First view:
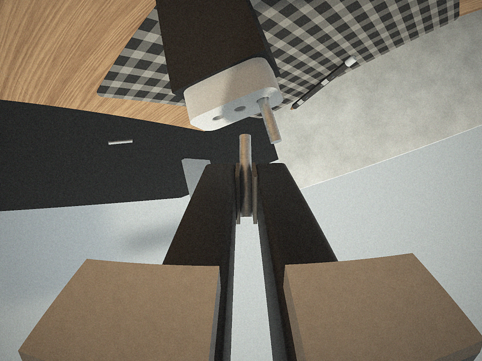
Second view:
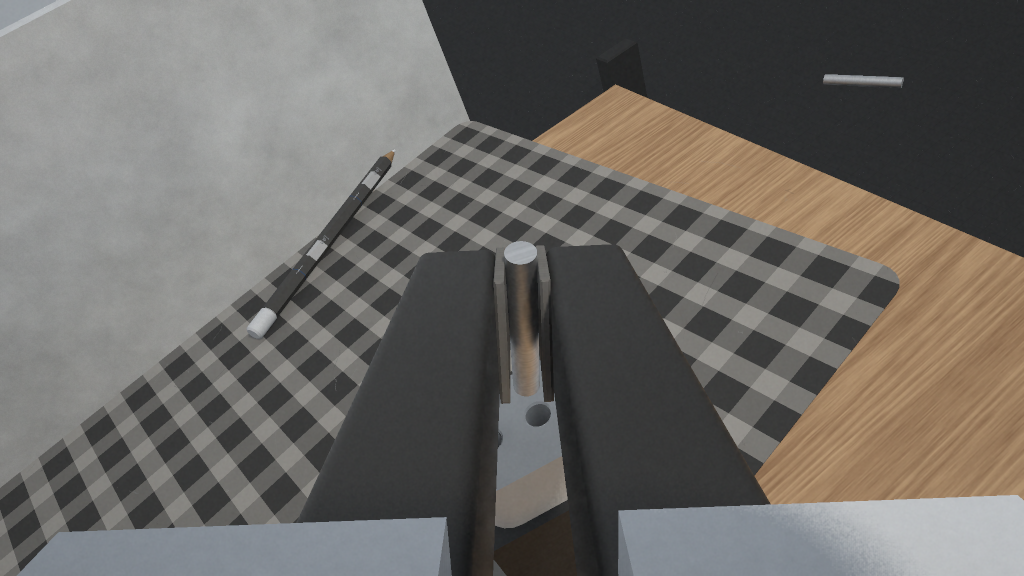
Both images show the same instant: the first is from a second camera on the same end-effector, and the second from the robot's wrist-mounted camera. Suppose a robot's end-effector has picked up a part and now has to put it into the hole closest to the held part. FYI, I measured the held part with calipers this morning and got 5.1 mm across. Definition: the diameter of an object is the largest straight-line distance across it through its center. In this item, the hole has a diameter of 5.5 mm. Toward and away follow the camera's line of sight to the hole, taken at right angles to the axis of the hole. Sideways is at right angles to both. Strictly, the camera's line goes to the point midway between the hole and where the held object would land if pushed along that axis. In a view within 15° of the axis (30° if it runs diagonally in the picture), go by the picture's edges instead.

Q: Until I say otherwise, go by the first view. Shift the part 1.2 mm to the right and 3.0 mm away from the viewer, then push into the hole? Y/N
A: No. Swing the part's rear end 14° to the right and 3° away from the viewer, pivoting on its leading end. Then make that move, and guide it straight in.
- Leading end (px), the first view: (245, 135)
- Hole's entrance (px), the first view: (240, 109)
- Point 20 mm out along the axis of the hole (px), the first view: (251, 149)
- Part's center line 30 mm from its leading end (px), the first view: (246, 204)
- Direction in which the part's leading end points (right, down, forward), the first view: [-0.01, -0.98, 0.18]
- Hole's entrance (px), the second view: (537, 414)
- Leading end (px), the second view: (526, 385)
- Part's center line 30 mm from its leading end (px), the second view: (521, 276)
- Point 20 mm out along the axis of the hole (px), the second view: (509, 356)
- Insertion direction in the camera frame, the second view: [0.29, 0.66, 0.69]
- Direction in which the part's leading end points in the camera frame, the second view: [0.04, 0.67, 0.74]
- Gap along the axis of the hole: 14.1 mm
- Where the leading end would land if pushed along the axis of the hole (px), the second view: (545, 424)
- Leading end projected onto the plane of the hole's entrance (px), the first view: (236, 107)
